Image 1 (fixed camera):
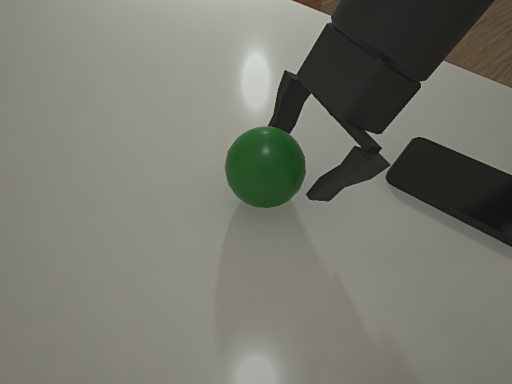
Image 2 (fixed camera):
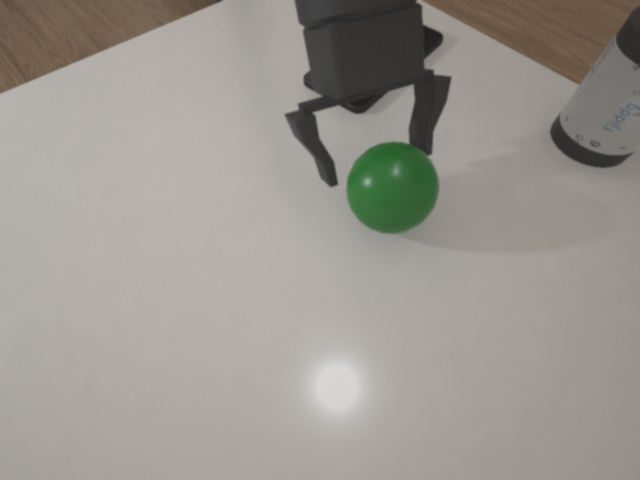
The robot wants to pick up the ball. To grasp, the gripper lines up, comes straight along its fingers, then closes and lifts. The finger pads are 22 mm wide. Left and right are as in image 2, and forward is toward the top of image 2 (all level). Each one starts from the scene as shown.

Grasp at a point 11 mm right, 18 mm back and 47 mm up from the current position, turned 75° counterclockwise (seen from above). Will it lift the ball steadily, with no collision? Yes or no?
No

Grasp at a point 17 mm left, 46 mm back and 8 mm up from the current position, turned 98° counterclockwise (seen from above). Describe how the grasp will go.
It slips out as the fingers close.

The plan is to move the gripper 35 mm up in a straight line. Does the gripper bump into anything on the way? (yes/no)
no

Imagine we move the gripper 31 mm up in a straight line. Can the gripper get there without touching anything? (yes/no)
yes
